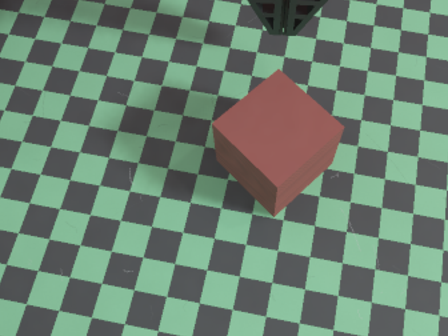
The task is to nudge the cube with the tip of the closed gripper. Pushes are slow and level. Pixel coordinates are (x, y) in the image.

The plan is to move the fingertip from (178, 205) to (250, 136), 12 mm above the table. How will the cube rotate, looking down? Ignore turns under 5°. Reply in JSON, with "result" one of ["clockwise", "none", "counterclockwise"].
{"result": "clockwise"}
